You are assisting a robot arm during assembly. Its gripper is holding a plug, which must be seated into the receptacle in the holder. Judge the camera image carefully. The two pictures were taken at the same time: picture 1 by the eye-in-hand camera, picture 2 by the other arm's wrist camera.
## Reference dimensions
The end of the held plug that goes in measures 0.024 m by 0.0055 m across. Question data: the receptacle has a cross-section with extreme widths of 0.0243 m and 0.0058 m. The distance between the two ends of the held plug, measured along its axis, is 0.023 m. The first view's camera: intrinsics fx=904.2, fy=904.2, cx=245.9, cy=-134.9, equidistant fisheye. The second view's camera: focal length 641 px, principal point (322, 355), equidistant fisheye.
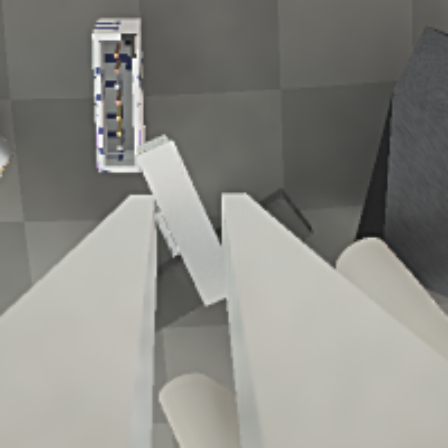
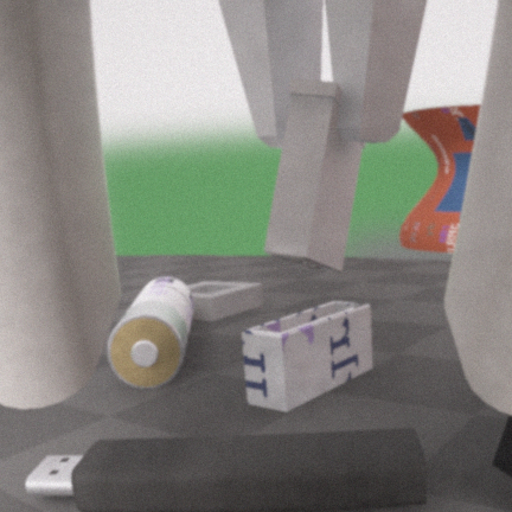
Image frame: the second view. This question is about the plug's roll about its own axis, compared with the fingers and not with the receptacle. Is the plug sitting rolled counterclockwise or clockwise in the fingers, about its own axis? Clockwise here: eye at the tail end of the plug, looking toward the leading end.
counterclockwise
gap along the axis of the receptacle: 11 mm
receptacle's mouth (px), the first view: (117, 105)
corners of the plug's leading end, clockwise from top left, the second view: (263, 253), (305, 259), (341, 273), (308, 267)
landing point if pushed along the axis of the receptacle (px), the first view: (178, 178)
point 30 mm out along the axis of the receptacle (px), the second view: (300, 141)

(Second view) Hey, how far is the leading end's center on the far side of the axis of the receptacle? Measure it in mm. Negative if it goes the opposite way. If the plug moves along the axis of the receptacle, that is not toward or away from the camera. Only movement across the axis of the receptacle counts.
-18

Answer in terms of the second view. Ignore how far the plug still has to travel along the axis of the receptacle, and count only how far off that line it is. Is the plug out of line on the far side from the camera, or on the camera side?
On the camera side, 18 mm.
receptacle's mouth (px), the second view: (310, 316)

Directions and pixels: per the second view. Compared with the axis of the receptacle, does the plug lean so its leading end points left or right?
left
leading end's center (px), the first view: (178, 202)
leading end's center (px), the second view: (307, 264)
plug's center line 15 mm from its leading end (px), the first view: (184, 216)
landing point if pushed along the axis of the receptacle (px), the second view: (311, 341)

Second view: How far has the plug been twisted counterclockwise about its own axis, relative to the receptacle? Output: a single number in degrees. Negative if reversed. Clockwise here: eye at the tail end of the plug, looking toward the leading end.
22

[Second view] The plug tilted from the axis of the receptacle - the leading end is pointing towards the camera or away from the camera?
towards

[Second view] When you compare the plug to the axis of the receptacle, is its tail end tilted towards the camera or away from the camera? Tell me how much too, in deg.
10° away

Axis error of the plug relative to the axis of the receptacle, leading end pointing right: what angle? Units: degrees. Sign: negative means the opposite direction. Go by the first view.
-3

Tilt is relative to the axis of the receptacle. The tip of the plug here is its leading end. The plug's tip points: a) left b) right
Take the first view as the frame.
a
